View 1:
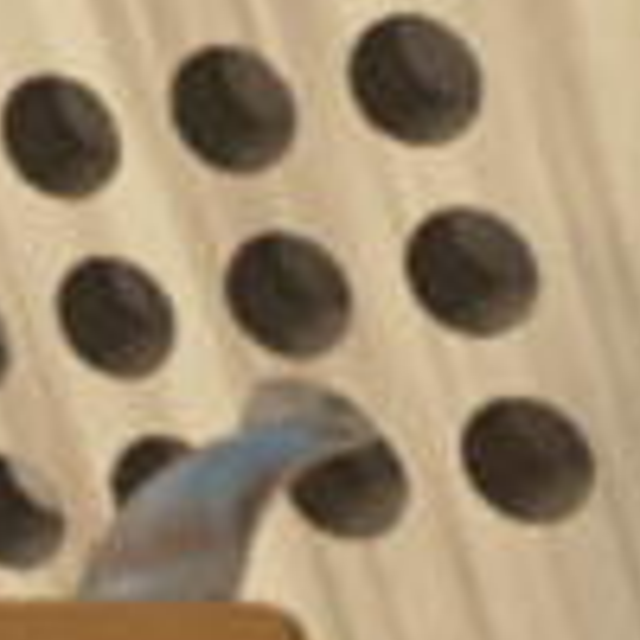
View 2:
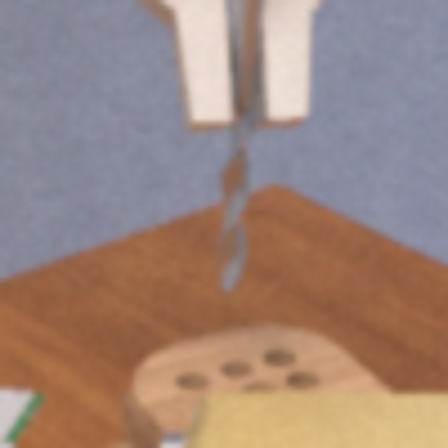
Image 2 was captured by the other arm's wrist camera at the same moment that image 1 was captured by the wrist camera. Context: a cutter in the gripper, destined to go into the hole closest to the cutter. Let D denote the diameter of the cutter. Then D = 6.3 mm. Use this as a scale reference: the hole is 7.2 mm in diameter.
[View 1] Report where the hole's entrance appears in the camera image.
(471, 272)
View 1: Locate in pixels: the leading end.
(314, 410)
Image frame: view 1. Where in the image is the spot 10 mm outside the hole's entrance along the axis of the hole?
(401, 350)
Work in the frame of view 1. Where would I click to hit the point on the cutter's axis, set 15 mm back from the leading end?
(164, 569)
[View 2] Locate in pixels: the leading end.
(228, 283)
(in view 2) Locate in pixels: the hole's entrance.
(236, 369)
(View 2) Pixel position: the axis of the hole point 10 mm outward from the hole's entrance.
(236, 328)
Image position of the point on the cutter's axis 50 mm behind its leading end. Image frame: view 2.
(244, 57)
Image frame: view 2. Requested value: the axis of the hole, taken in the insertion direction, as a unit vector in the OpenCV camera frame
[-0.04, 0.89, 0.45]
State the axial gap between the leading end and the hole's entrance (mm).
20.8 mm
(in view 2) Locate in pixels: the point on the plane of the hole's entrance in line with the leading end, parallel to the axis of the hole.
(229, 370)
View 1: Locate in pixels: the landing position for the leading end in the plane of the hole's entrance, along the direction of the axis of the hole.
(467, 241)
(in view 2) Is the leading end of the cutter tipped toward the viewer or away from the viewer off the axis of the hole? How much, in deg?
Away, 3°
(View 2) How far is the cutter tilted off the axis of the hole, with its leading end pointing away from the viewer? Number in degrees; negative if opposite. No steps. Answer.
3
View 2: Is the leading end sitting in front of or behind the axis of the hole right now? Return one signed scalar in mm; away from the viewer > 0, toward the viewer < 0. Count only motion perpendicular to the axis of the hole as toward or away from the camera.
-0.5
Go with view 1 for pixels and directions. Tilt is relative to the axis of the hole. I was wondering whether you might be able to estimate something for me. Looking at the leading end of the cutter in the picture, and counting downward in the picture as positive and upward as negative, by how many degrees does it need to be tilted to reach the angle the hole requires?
+3°
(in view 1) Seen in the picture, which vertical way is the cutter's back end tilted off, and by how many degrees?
Down, 3°
